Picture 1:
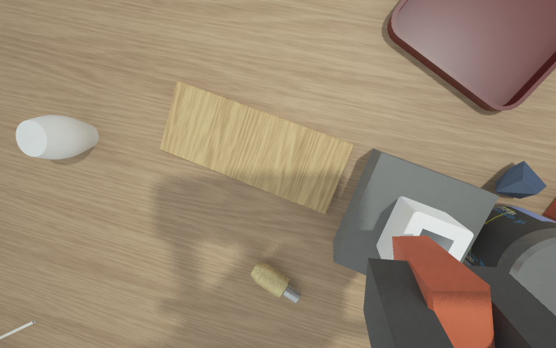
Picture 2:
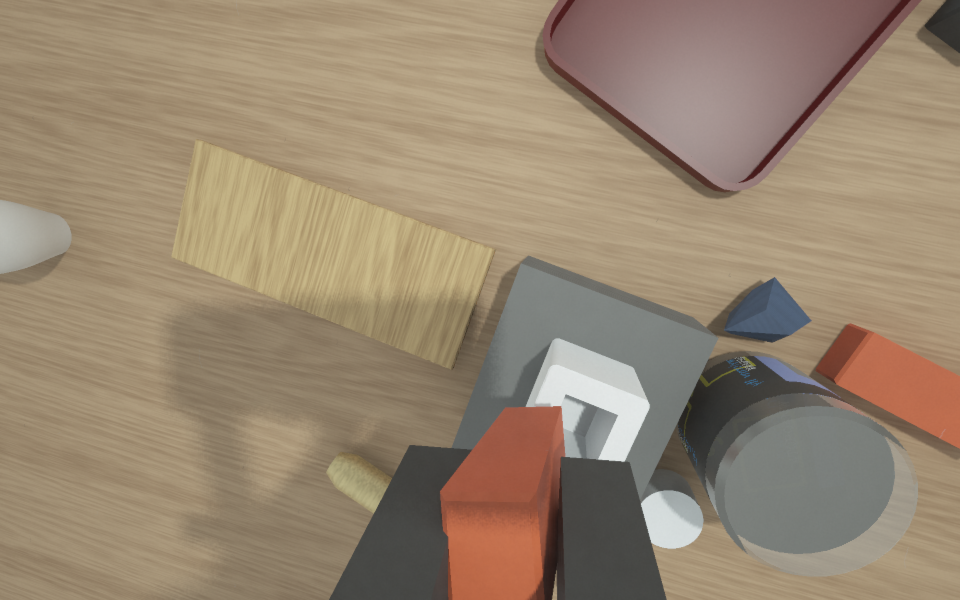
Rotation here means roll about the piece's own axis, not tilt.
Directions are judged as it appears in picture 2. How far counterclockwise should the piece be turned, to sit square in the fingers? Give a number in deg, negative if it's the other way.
-7

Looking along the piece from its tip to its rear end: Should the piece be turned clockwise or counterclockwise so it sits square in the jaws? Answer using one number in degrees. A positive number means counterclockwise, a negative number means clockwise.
7

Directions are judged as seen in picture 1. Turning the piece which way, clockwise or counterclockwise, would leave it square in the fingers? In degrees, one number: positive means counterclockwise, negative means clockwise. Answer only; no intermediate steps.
-7

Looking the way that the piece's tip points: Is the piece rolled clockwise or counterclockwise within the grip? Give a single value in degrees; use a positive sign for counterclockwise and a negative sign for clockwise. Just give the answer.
7

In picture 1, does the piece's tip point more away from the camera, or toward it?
Away
